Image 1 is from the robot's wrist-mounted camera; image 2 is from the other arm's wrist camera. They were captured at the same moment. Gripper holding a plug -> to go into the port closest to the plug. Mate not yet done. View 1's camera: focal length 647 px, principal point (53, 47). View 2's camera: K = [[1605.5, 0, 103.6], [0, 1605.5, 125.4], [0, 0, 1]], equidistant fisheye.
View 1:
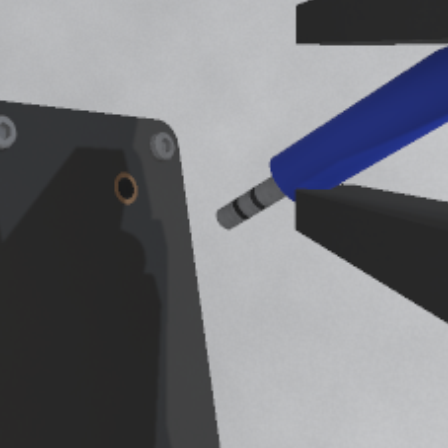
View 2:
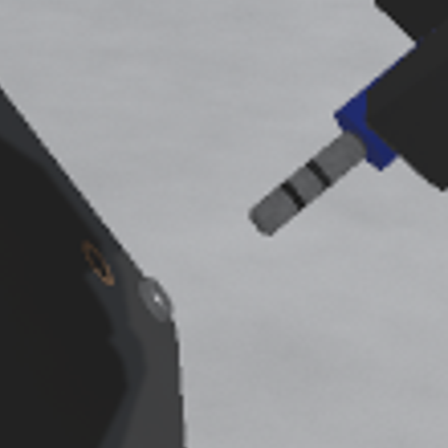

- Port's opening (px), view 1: (125, 188)
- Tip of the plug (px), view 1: (222, 220)
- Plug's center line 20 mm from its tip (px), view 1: (321, 159)
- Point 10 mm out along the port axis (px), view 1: (166, 179)
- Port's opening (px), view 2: (98, 263)
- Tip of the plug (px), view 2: (256, 225)
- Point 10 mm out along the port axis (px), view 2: (173, 214)
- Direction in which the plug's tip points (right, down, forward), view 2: [-0.78, 0.62, -0.12]
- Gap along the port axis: 17.8 mm
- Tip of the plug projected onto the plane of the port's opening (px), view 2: (115, 316)
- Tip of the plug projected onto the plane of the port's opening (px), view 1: (143, 231)
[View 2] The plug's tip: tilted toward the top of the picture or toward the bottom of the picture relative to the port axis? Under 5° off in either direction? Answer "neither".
Down
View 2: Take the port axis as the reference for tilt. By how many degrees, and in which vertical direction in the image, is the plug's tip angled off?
6° down
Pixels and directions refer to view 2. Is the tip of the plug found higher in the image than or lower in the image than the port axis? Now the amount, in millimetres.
5.7 mm lower
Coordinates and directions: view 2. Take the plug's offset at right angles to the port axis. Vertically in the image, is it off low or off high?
Low
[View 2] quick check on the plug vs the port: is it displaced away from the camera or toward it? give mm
toward the camera, 6.1 mm
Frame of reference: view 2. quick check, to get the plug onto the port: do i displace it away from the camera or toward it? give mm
away from the camera, 6.1 mm
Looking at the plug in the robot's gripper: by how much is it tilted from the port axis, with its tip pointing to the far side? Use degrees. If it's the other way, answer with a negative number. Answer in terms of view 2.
-17
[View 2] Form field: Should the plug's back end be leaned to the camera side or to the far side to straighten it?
The back end should be leaned 17° to the camera side.
